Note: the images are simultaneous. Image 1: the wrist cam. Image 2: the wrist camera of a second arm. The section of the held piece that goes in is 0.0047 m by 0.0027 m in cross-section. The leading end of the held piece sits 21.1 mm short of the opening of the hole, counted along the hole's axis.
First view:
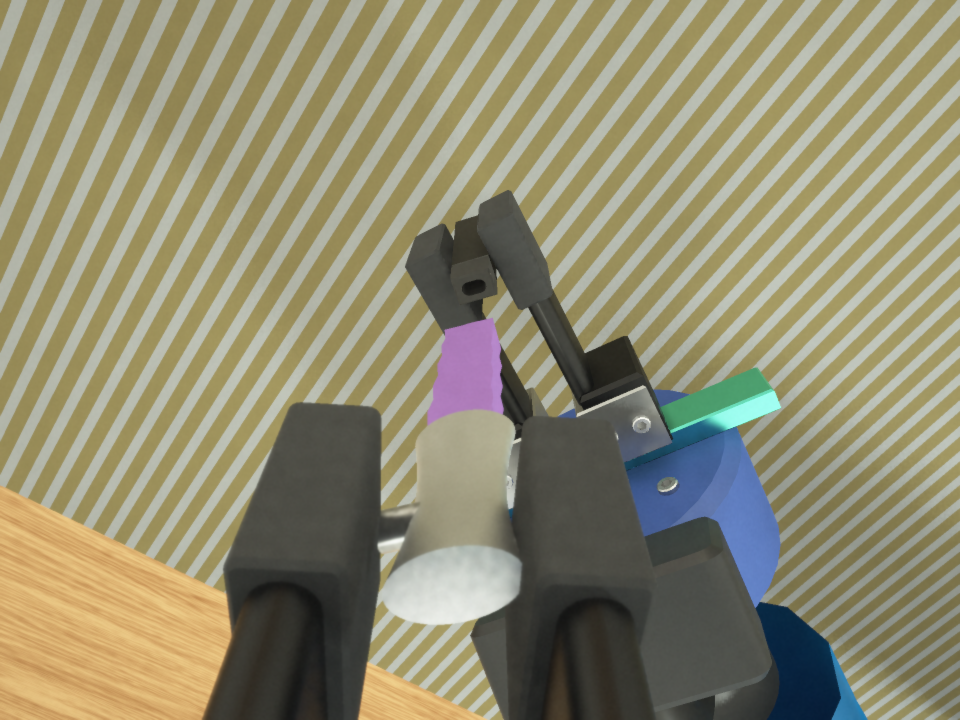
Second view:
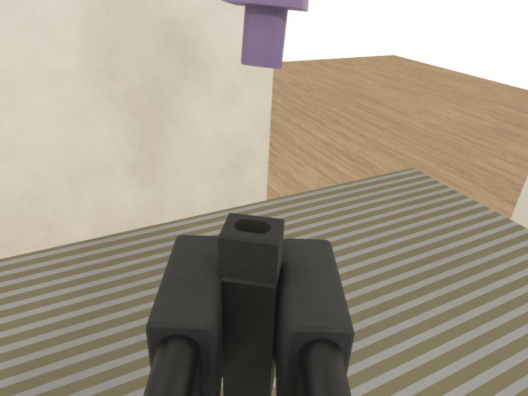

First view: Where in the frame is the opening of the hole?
[474, 287]
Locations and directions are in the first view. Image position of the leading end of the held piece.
[473, 329]
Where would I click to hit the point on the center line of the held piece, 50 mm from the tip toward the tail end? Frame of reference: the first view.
[464, 453]
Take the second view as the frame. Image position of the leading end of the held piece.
[261, 66]
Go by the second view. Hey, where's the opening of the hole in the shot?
[252, 226]
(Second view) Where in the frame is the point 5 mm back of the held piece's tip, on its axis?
[265, 17]
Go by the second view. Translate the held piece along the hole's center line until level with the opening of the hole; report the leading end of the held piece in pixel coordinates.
[257, 222]
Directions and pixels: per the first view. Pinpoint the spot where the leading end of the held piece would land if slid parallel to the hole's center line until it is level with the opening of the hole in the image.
[474, 282]
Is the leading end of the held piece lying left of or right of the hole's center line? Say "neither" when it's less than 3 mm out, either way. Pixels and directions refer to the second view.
neither
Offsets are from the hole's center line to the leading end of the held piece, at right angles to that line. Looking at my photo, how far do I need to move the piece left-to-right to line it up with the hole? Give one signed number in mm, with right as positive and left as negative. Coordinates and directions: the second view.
-0.7 mm
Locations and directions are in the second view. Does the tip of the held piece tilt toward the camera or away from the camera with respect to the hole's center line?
toward
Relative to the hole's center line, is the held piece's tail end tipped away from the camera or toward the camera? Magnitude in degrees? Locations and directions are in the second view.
away, 9°
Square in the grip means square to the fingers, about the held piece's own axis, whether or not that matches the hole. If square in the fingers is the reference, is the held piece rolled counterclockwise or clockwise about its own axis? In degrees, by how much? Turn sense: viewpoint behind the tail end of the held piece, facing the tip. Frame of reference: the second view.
counterclockwise, 19°
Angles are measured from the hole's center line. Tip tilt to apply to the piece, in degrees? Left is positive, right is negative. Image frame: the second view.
-4°
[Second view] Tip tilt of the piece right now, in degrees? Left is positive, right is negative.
+4°
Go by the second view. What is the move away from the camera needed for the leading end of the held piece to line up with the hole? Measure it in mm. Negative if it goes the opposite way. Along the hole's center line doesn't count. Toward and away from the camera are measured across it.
-0.9
